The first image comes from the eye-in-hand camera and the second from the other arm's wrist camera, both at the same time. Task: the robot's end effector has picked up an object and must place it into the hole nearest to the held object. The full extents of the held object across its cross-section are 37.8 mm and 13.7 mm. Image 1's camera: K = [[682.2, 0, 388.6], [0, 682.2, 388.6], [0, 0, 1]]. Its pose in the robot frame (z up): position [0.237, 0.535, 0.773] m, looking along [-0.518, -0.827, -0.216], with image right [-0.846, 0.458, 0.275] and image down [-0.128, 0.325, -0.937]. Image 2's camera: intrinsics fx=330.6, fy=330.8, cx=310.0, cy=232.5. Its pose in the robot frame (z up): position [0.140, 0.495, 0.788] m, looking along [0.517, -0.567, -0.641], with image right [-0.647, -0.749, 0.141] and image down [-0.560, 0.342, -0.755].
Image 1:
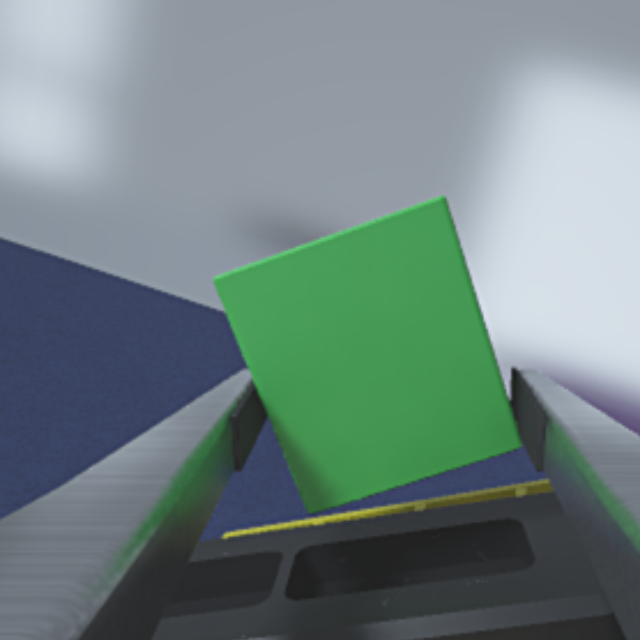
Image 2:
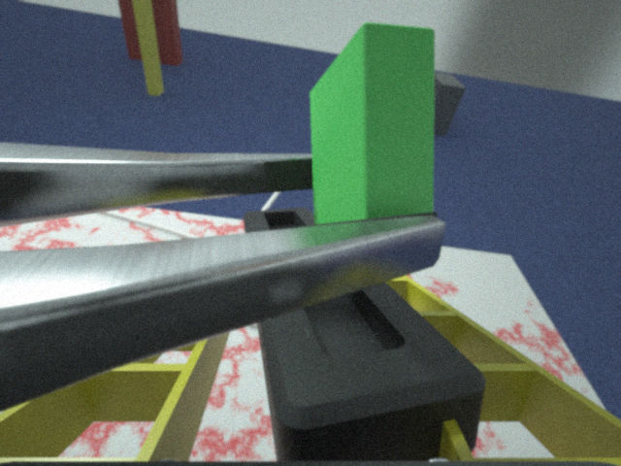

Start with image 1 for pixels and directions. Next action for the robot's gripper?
Tilt the object's rear end 9.7° to the right and 2.0° toward the viewer, pivoting on its leading end. Move the object 3.5 mm to the left and 4.7 mm toward the viewer. Then slide it straight in.
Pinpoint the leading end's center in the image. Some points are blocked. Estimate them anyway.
(413, 468)
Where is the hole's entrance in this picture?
(408, 556)
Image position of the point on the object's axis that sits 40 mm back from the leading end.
(334, 247)
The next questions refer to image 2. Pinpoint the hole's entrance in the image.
(337, 302)
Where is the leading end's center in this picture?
(361, 252)
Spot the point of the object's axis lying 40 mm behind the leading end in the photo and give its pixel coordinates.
(358, 76)
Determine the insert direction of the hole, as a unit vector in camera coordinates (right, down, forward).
[0.02, 0.96, 0.28]
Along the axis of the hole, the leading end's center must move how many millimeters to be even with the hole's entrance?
14.2 mm
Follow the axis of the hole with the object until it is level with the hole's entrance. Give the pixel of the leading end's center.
(360, 306)
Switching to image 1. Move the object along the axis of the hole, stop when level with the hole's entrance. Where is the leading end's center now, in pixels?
(425, 540)
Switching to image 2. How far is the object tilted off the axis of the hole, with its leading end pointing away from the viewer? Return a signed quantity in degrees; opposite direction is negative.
-9.7
